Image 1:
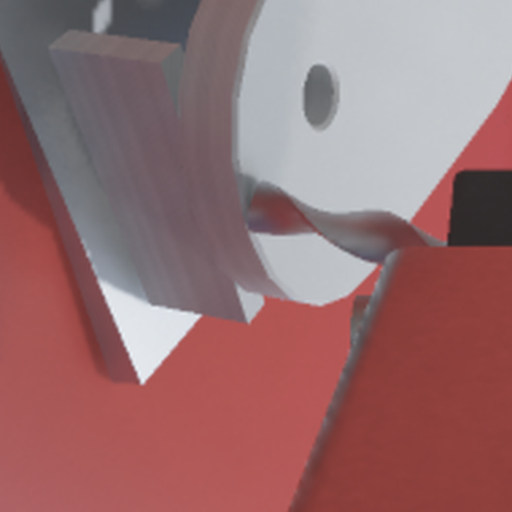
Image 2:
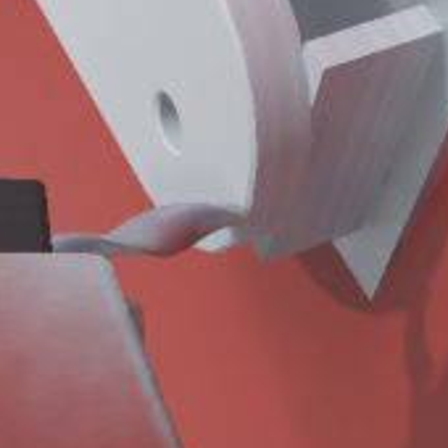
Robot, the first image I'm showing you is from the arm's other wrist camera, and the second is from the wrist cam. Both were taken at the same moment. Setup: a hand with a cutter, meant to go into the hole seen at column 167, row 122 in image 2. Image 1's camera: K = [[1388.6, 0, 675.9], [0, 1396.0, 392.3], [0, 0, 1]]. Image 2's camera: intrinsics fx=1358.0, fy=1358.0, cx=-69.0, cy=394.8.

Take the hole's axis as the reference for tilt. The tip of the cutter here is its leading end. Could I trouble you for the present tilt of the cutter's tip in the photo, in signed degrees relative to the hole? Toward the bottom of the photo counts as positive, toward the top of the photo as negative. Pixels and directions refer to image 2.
+4.2°
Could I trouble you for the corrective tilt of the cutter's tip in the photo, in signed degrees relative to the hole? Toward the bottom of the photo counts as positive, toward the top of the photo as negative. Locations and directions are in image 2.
-4.2°
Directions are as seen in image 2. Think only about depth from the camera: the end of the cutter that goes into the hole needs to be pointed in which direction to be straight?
Toward the camera
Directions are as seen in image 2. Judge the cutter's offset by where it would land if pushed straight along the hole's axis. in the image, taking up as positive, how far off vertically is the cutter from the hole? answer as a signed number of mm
-9.6 mm
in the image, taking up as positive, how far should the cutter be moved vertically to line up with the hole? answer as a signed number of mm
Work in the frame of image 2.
+9.6 mm
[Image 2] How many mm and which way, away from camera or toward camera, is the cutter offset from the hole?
9.4 mm toward the camera.
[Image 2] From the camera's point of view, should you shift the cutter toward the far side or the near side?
The far side
